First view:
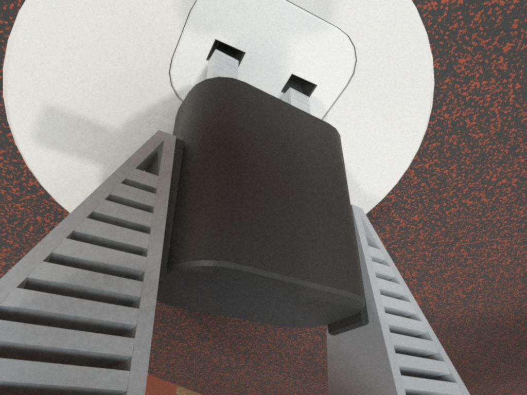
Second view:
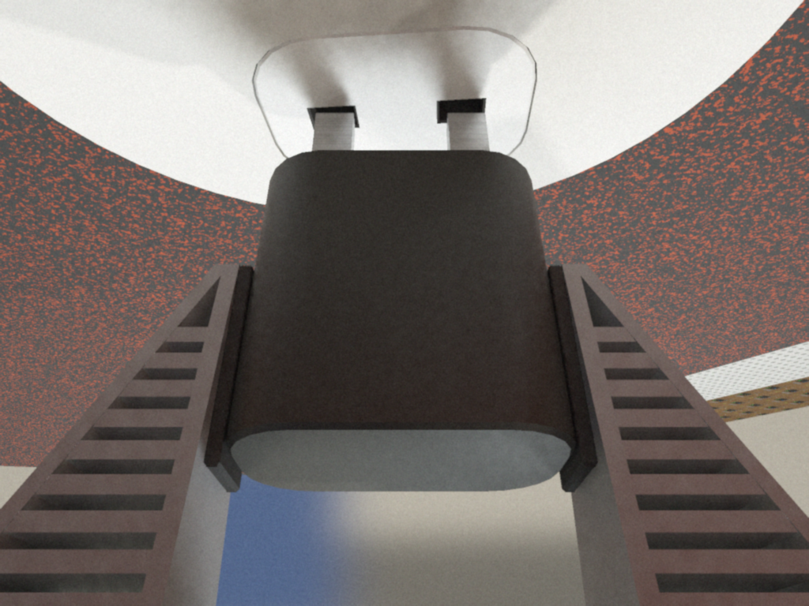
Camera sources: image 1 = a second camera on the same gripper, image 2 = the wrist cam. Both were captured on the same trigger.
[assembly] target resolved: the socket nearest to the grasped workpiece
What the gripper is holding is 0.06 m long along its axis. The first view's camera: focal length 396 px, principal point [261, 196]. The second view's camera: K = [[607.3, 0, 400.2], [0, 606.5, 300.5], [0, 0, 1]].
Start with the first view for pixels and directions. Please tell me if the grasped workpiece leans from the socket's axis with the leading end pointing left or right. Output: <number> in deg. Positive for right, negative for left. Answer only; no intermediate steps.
7
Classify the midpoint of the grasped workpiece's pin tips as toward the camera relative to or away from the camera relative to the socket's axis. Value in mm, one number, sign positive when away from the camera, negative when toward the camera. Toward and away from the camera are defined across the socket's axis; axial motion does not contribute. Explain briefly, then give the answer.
The first view: leading end at [261, 78], socket at [264, 73]
The second view: leading end at [400, 120], socket at [397, 114]
Let g be the gap along the axis, d the offset away from the first view's camera, and s the offset to the right in the first view
s ≈ -1.0 mm
In the first view it looks 1.2 mm out along the axis: 0.49 g + 0.87 d + 0.01 s = 1.2
In the second view it looks 1.0 mm out along the axis: 0.78 g - 0.47 d + 0.42 s = 1.0
Solving: g = 2.0 mm, d = 0.3 mm
Final answer: 0.3
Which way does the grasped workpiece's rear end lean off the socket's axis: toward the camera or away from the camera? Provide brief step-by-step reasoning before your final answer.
If it were straight, the grasped workpiece would be seen about 30° from end-on
It's seen about 40° from end-on
Its rear end leans 40 - 30 = 10° away from the camera, so its leading end points toward the camera
Final answer: Away
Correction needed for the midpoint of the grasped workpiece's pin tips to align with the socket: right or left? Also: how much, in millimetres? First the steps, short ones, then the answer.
Leading end at [261, 78], socket at [264, 73]
Gap along the axis ≈ 2.0 mm
Pushed straight in, it lands at [260, 74]
Its miss has a component of 4.0 px left
Scale that way ≈ 3.79 px/mm
Offset = 4.0 / 3.79 = 1.1 mm
Final answer: Right, 1.1 mm
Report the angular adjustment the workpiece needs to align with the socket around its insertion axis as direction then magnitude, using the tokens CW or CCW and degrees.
CCW 4
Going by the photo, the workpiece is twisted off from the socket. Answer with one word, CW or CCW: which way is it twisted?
CW
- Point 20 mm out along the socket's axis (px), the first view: [273, 116]
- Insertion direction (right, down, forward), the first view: [-0.10, -0.71, 0.69]
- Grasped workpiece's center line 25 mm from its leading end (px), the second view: [400, 233]
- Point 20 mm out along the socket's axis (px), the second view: [398, 215]
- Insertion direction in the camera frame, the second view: [-0.01, -0.93, 0.37]
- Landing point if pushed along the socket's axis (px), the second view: [400, 111]
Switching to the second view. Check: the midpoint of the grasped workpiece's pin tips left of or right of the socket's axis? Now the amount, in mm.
Right, 0.6 mm
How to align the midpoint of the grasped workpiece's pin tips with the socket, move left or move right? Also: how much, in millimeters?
Left, 0.6 mm
